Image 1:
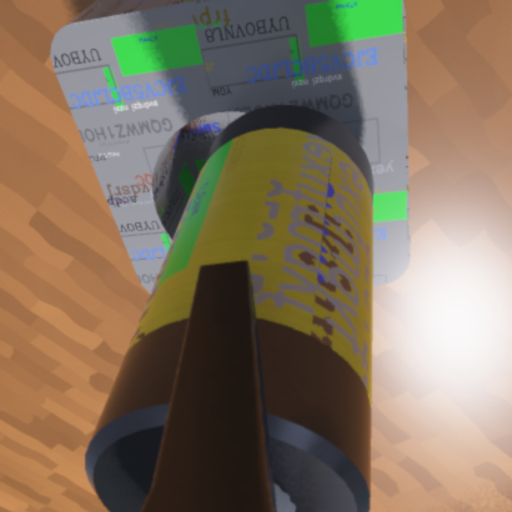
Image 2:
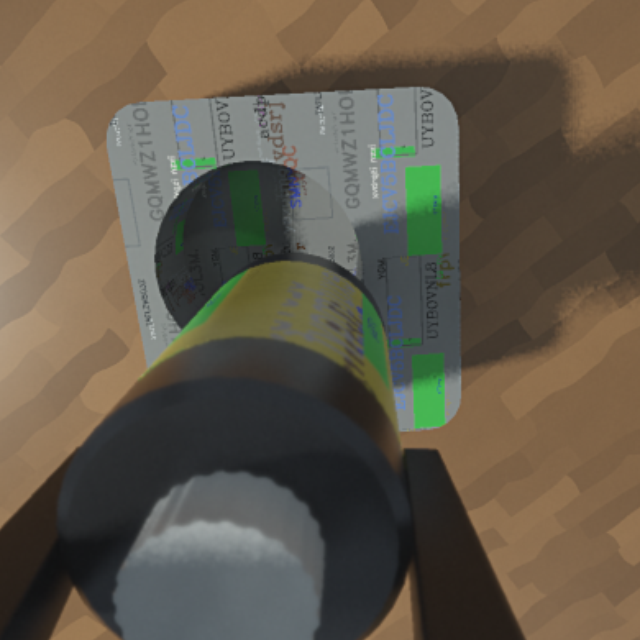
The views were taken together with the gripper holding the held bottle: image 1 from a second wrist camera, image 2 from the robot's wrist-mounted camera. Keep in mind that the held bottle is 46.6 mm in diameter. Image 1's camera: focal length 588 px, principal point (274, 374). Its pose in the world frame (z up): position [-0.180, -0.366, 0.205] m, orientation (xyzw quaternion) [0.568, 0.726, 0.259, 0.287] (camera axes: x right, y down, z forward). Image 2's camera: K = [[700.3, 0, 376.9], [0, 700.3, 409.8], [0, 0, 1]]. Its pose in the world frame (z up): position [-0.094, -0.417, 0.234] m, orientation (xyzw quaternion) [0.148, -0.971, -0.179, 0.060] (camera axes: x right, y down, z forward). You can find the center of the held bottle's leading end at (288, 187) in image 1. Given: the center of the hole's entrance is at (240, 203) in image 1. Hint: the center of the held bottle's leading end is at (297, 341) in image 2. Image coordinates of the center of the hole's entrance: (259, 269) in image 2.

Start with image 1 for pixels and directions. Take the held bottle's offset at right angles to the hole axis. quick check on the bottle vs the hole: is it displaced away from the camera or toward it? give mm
toward the camera, 15.4 mm
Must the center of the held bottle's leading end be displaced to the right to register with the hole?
no
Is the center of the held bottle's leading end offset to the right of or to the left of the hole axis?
right
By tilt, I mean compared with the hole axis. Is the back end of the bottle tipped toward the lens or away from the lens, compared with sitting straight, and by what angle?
Away from the lens, 2°
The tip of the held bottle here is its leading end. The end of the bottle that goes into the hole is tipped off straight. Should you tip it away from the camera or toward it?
away
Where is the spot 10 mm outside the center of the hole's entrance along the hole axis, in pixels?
(234, 220)
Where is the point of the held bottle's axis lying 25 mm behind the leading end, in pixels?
(277, 239)
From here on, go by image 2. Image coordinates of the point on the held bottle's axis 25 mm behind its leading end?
(288, 371)
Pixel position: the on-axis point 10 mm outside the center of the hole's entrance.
(255, 276)
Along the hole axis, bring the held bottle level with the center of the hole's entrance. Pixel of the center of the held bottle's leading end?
(298, 330)
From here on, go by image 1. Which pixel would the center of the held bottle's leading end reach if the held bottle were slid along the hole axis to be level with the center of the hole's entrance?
(292, 169)
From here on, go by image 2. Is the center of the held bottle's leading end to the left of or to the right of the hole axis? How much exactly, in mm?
right, 9.8 mm
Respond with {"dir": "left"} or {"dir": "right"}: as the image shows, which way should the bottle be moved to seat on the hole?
{"dir": "left"}
